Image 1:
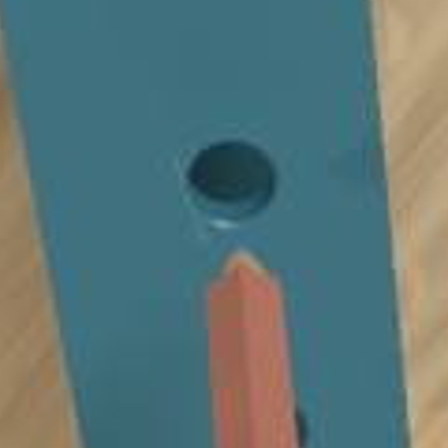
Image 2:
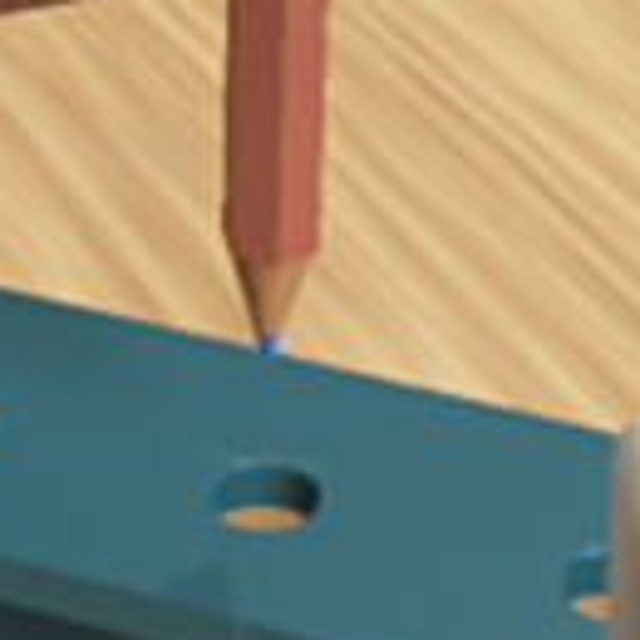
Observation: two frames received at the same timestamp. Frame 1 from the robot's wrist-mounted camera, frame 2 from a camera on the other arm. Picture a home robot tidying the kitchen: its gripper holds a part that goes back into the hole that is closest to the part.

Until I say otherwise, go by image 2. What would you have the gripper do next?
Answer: It's lined up and straight, so guide it straight in.
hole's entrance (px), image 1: (232, 184)
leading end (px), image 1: (240, 249)
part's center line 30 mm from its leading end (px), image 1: (255, 426)
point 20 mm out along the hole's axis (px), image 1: (245, 288)
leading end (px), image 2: (267, 354)
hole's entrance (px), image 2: (263, 494)
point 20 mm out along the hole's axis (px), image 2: (268, 273)
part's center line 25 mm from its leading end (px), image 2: (275, 54)
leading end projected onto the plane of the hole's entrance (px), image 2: (264, 494)
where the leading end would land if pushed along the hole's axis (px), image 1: (231, 183)
